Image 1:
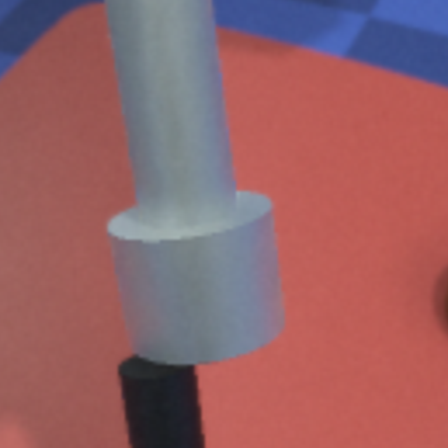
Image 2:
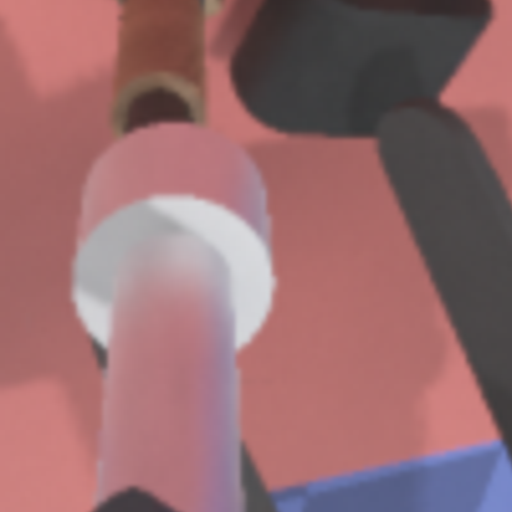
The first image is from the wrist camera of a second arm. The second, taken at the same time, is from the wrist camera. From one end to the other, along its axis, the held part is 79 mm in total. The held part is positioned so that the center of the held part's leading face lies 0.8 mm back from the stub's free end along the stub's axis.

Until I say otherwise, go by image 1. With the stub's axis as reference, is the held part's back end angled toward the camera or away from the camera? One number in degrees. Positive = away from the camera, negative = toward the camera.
-3
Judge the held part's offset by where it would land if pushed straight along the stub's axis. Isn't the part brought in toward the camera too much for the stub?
No
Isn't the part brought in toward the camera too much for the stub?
No
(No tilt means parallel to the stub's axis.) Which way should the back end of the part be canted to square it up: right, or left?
It should be canted right.
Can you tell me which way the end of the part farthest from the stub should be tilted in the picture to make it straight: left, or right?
Right
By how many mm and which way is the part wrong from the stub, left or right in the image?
6.3 mm right
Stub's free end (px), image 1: [156, 363]
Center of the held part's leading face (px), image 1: [207, 332]
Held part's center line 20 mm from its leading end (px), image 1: [182, 170]
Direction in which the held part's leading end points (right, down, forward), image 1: [0.11, 0.86, 0.50]
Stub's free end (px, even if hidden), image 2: [154, 275]
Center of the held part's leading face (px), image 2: [174, 204]
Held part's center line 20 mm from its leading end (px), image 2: [172, 316]
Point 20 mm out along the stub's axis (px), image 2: [151, 382]
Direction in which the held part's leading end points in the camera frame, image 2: [-0.01, -0.30, 0.95]
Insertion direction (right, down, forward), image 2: [-0.02, -0.24, 0.97]
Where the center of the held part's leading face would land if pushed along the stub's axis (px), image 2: [174, 200]
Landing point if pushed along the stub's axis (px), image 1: [207, 338]
